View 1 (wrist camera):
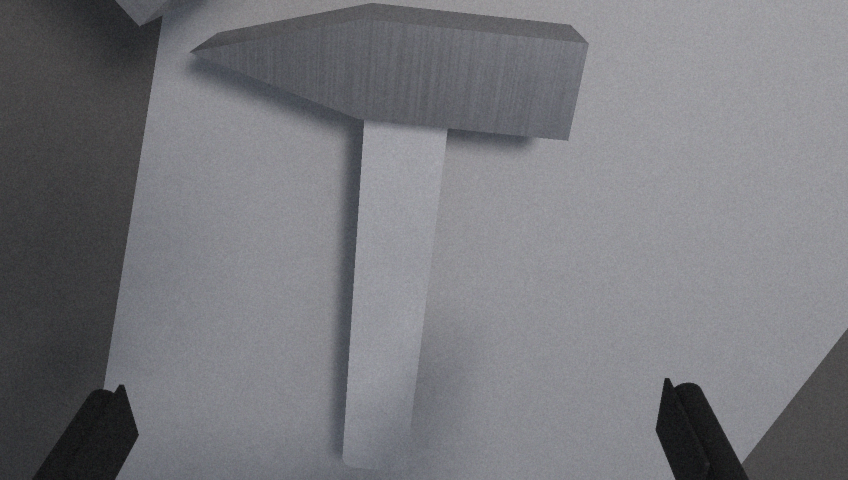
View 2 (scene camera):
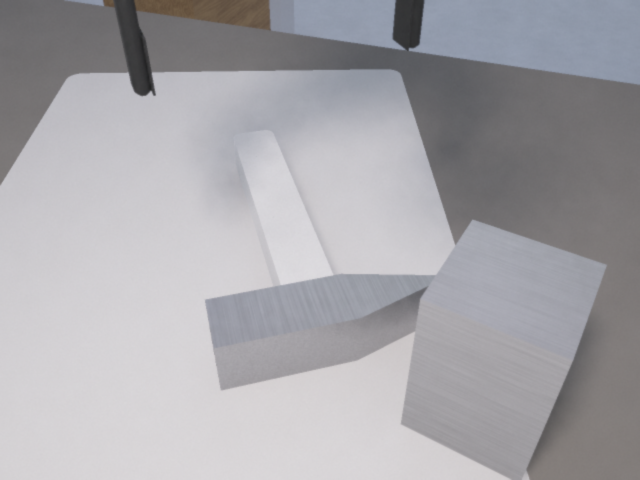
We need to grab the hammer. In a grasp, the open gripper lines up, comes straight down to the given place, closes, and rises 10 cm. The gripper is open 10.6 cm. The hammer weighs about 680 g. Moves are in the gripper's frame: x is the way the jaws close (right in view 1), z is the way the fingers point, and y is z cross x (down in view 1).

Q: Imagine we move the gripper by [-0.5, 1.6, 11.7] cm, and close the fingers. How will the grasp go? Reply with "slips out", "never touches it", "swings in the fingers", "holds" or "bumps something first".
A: swings in the fingers

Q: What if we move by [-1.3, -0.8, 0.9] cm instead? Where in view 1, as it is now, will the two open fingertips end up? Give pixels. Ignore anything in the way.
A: [78, 352] and [585, 345]

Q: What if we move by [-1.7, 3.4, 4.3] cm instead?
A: [160, 399] and [536, 395]

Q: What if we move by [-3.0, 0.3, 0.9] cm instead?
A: [13, 394] and [501, 388]

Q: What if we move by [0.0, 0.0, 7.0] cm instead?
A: [226, 245] and [588, 239]

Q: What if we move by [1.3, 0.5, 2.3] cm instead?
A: [227, 358] and [682, 353]
